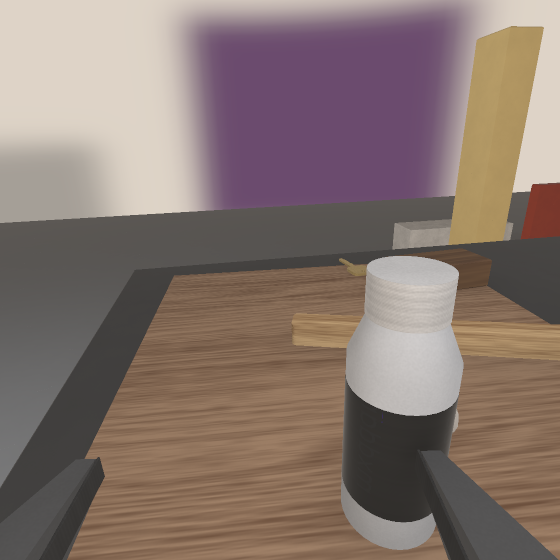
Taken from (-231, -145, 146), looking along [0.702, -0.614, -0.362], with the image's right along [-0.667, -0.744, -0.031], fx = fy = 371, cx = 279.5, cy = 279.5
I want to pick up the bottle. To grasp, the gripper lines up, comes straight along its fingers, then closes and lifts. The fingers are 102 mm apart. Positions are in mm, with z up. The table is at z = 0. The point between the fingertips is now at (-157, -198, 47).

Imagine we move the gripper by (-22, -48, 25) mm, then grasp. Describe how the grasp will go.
It's held firmly, and lifts cleanly.

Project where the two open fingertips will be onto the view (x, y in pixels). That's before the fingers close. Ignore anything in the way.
(253, 370) and (555, 362)

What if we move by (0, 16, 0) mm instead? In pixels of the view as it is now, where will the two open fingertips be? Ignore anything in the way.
(48, 496) and (388, 488)

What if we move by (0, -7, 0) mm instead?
(123, 455) and (425, 448)

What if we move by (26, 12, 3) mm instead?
(41, 436) and (330, 429)

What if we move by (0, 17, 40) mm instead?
(2, 390) and (396, 380)

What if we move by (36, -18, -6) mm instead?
(120, 403) and (358, 396)

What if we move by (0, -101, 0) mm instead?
(314, 350) and (522, 344)

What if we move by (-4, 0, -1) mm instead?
(107, 476) and (428, 469)
